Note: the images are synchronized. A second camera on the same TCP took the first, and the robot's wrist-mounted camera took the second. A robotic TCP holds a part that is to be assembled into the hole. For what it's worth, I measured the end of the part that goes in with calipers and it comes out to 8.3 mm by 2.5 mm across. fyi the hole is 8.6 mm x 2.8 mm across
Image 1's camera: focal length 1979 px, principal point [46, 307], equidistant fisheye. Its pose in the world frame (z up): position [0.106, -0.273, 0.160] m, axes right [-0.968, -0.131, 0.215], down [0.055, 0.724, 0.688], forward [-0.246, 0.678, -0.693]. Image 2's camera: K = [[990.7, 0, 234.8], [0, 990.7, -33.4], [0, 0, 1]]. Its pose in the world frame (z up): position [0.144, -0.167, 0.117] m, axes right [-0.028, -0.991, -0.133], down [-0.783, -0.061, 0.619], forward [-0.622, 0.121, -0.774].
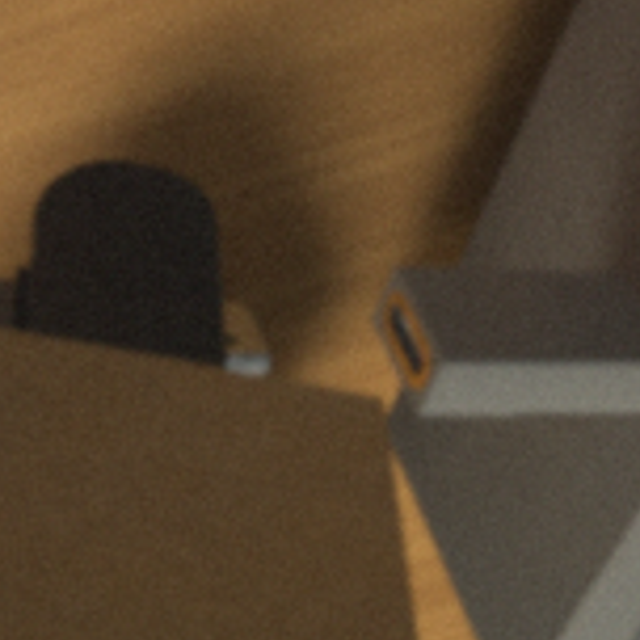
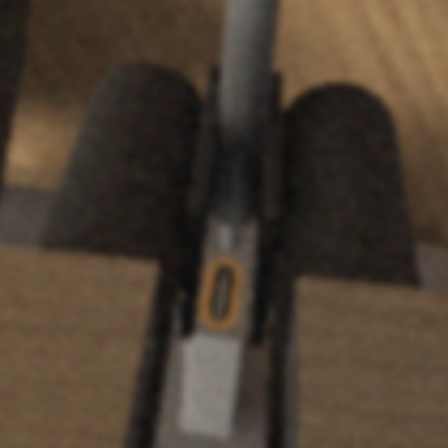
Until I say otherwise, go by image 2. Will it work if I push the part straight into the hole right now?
Not yet. Turn the part 3 degrees clockwise, as seen from its rear end. Then push it straight in.
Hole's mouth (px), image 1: [406, 339]
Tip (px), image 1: [255, 338]
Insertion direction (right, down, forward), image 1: [0.95, 0.01, 0.31]
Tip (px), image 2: [232, 222]
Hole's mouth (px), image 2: [222, 292]
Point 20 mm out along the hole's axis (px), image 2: [231, 197]
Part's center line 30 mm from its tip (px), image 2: [250, 43]
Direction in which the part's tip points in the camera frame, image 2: [-0.06, 0.77, 0.63]
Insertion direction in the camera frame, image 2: [-0.07, 0.77, 0.63]
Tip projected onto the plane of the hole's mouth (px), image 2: [225, 295]
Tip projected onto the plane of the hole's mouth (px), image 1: [409, 339]
